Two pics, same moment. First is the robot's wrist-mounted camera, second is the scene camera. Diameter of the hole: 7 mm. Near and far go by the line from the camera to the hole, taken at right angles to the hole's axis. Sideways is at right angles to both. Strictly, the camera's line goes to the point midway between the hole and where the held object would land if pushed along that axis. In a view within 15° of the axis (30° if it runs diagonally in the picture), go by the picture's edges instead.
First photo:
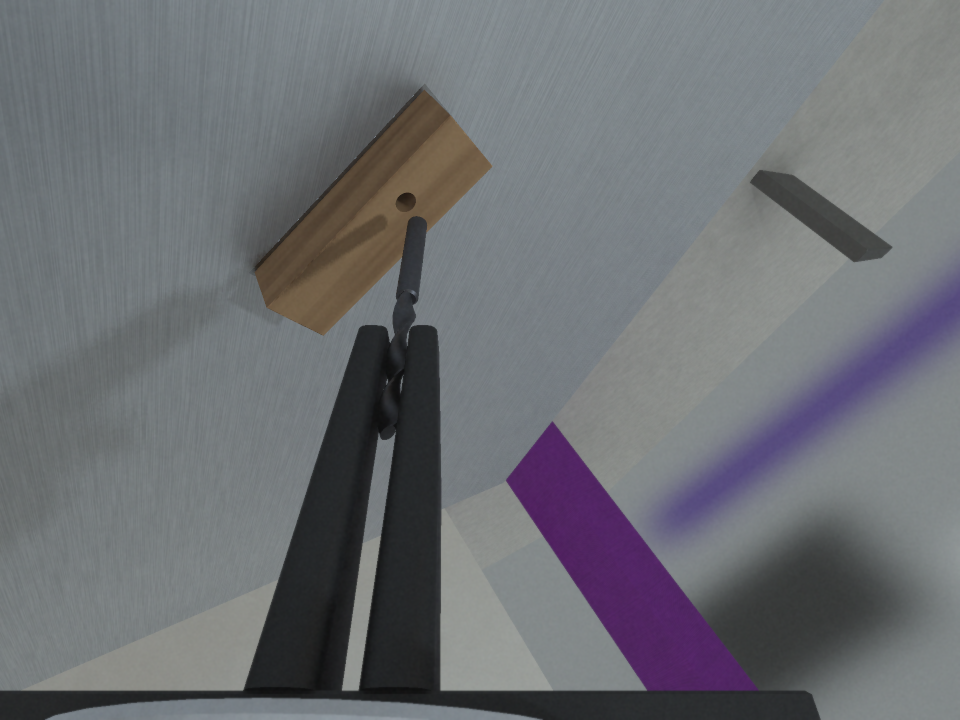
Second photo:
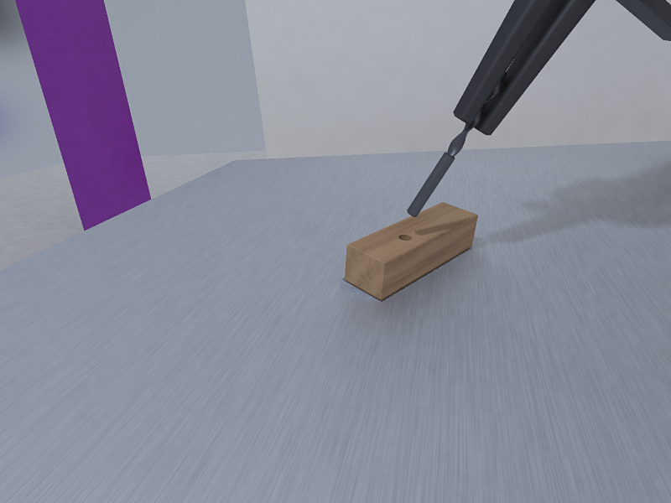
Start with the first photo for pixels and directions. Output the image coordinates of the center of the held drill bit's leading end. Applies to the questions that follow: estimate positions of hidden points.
[417, 223]
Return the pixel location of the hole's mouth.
[405, 202]
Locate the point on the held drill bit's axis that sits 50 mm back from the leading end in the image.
[400, 340]
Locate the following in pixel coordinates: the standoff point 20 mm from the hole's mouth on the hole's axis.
[429, 235]
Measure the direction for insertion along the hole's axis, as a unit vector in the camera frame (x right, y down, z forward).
[-0.45, -0.67, 0.60]
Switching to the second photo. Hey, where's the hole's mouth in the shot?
[405, 237]
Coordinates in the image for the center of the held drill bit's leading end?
[411, 214]
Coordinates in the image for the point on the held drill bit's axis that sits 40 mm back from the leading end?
[456, 144]
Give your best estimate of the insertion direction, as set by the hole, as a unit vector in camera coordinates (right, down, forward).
[-0.04, 0.87, 0.48]
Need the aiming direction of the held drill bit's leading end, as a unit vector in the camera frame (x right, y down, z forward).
[-0.48, 0.80, 0.37]
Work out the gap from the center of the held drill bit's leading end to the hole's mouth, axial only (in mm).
13.5 mm
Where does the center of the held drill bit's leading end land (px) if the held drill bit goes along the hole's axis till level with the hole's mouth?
[408, 238]
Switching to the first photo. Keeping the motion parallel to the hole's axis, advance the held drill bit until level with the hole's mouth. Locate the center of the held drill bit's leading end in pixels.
[401, 201]
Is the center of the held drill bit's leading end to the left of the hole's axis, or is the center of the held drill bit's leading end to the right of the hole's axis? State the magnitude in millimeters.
left, 0.9 mm
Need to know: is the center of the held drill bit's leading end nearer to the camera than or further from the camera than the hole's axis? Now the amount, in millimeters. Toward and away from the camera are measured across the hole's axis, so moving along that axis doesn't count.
nearer, 1.2 mm
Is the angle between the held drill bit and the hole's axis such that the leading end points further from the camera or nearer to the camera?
further
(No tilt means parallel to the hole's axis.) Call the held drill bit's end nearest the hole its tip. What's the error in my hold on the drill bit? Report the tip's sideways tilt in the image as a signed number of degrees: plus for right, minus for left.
24°
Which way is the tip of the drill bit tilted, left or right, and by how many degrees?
Right, 24 degrees
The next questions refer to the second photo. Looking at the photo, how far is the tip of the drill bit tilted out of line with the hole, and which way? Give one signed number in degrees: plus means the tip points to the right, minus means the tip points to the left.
-25°
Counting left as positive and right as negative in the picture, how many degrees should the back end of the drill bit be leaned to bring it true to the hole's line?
25°
